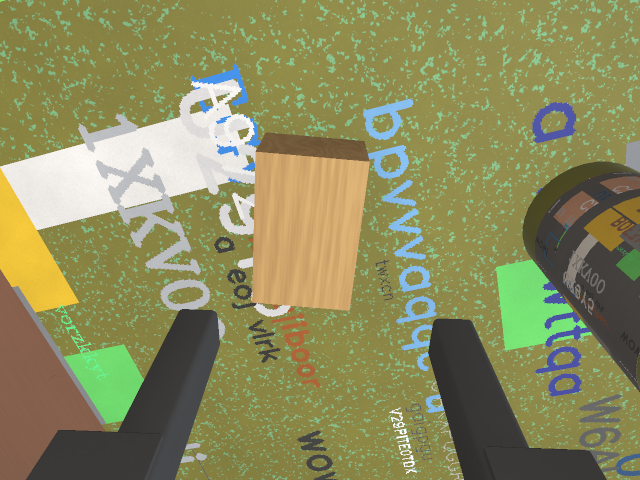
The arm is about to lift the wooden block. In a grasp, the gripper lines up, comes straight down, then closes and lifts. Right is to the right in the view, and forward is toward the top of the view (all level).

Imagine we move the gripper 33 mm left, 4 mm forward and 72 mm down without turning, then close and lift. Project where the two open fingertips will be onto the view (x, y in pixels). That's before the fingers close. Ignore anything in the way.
(178, 220) and (325, 226)

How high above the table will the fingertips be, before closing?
16 mm

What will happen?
A finger hits the wooden block on the way in.
